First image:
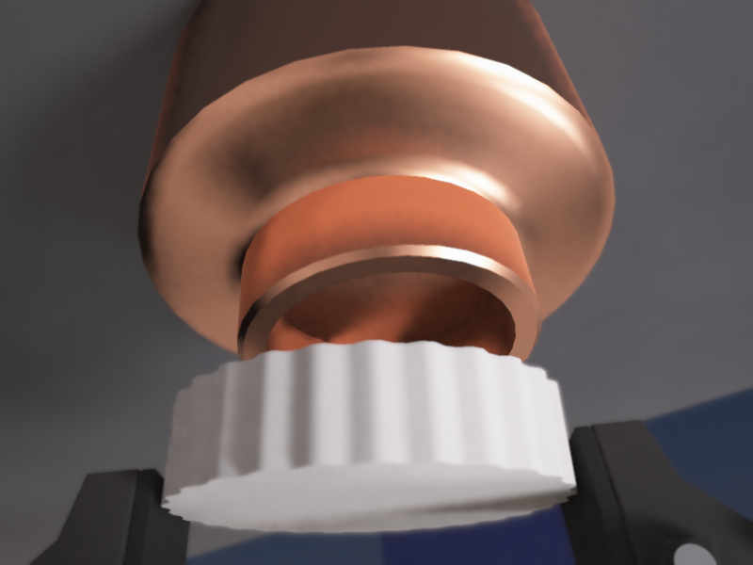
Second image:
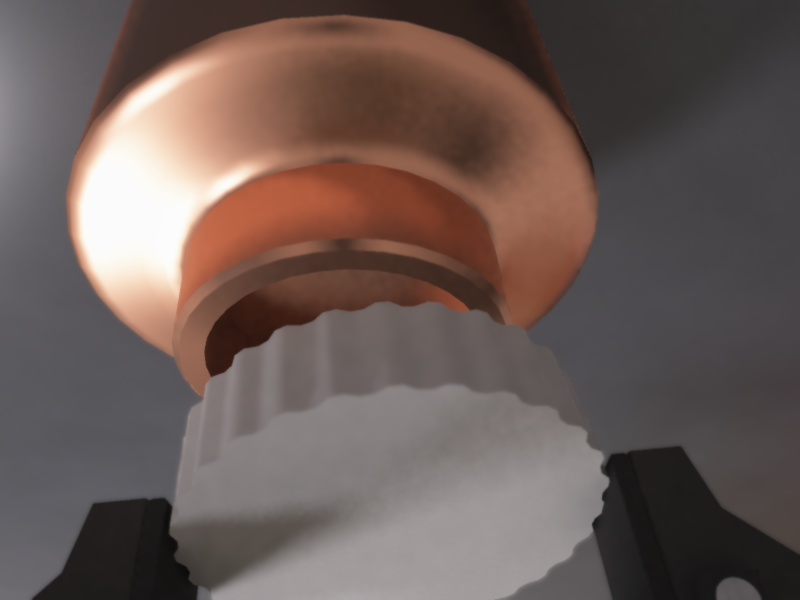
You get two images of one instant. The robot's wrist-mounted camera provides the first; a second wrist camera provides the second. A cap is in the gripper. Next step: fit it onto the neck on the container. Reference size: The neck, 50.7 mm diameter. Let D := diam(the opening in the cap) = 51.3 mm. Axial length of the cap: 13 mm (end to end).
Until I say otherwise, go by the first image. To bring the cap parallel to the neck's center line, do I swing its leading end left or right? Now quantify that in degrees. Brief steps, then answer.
Leading end at (368, 414)
10 mm back along its center line: (370, 483)
If it were straight, that would be at (373, 479)
The difference has a component of 4.0 px left
At about 7.14 px/mm, that's 4.0 / 7.14 = 0.6 mm
Its back end leans asin(0.6 / 10) = 3° that way, so its leading end points right
Answer: left, 3°

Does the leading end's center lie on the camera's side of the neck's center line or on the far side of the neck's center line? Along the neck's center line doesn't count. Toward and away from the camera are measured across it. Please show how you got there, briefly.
The first image: leading end at (368, 414), neck at (391, 352)
The second image: leading end at (385, 449), neck at (347, 361)
Let g be the gap along the axis, d the offset away from the first image's camera, and s the offset to the right in the first image
s ≈ -4.6 mm
In the first image it looks 8.7 mm out along the axis: 0.84 g + 0.54 d + 0.01 s = 8.7
In the second image it looks 12.7 mm out along the axis: 0.83 g - 0.56 d + 0.05 s = 12.7
Solving: g = 12.9 mm, d = -3.9 mm
Answer: camera's side

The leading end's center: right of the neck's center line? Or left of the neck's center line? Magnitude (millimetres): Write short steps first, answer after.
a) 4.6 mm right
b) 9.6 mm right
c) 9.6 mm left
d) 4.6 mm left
Leading end at (368, 414), neck at (391, 352)
Gap along the axis ≈ 13.0 mm
Pushed straight on, it lands at (362, 341)
Its miss has a component of 28.0 px left
Scale that way ≈ 6.08 px/mm
Offset = 28.0 / 6.08 = 4.6 mm
Answer: d

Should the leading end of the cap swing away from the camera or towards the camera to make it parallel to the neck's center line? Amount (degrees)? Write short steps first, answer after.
If it were straight, the cap would be seen about 63° from end-on
It's seen about 73° from end-on
Its back end leans 73 - 63 = 10° away from the camera, so its leading end points towards the camera
Answer: away, 10°

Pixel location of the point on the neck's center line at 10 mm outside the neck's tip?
(397, 406)

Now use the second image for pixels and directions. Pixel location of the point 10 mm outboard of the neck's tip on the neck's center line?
(349, 420)

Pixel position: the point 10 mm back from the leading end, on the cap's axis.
(393, 510)

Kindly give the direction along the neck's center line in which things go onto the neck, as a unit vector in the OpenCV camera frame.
[-0.08, -0.77, 0.63]

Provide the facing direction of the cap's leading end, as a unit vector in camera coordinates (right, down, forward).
[-0.13, -0.64, 0.76]

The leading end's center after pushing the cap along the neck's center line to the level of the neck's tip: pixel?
(379, 372)

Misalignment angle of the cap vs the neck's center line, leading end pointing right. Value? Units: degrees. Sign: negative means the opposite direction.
-3

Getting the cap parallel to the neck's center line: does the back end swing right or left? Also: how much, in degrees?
left, 3°
